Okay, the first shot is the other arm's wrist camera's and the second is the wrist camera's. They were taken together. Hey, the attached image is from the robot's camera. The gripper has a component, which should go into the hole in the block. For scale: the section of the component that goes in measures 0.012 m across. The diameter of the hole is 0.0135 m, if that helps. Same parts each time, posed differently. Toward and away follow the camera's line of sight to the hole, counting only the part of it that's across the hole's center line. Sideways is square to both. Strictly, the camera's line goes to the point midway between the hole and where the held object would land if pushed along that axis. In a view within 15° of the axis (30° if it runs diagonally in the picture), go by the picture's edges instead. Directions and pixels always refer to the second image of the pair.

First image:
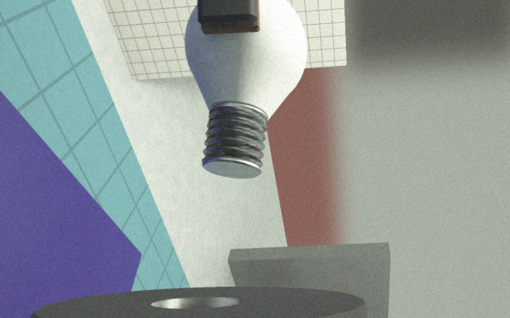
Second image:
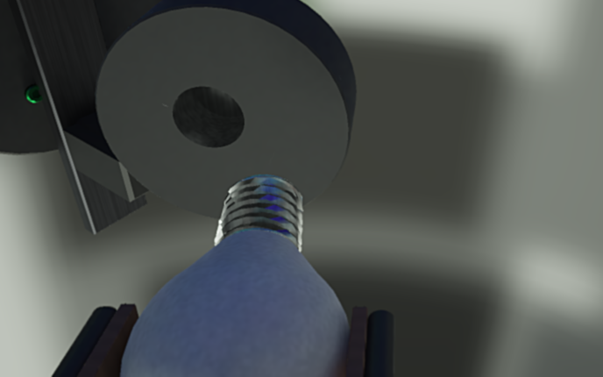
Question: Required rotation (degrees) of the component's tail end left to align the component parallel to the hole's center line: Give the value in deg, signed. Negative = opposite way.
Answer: 7.9
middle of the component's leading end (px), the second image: (264, 201)
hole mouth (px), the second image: (208, 118)

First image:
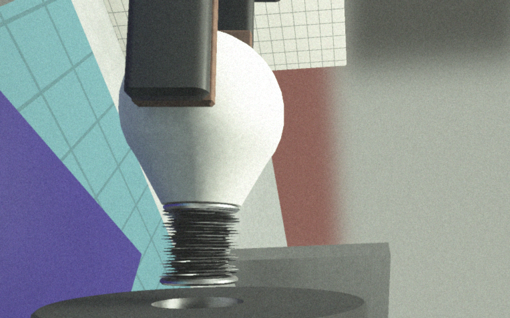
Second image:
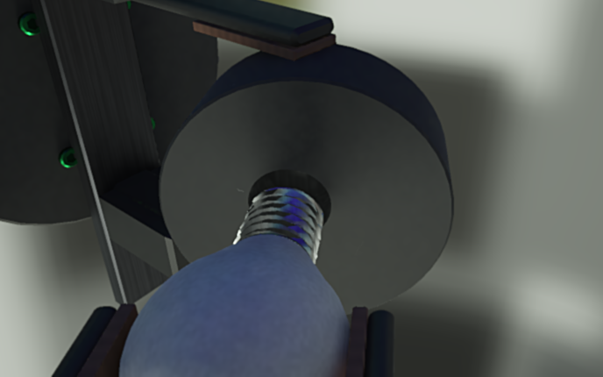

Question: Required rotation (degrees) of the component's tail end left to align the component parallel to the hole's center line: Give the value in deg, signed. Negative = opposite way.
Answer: 0.0
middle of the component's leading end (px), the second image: (286, 215)
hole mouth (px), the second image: (289, 204)
